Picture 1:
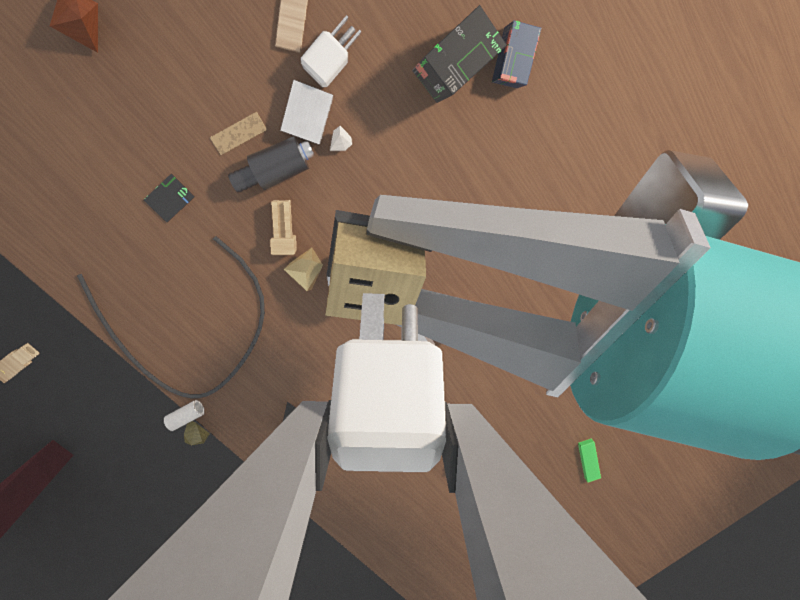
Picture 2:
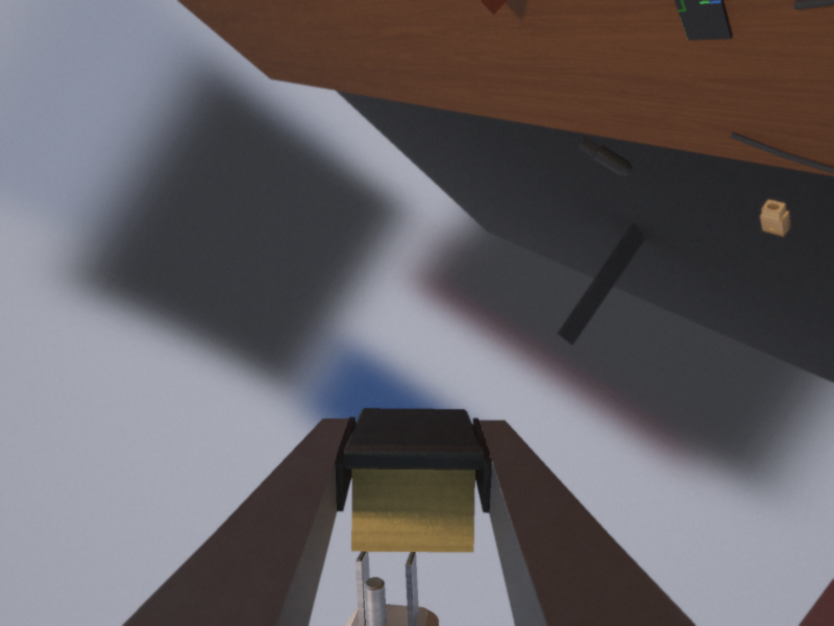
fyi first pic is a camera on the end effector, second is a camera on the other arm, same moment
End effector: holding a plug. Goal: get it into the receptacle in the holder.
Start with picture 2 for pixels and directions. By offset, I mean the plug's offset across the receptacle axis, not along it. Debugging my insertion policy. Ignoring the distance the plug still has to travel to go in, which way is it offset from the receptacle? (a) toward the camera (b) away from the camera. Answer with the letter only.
a

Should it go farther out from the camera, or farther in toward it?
Farther out from the camera, 4 mm.

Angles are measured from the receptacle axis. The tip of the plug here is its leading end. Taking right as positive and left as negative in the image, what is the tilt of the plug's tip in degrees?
-3°

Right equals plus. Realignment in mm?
8 mm

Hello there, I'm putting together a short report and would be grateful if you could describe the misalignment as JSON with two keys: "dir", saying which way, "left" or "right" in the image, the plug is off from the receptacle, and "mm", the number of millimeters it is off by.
{"dir": "left", "mm": 8}

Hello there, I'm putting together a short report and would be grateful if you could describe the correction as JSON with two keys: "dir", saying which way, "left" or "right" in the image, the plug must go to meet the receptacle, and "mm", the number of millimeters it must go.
{"dir": "right", "mm": 8}
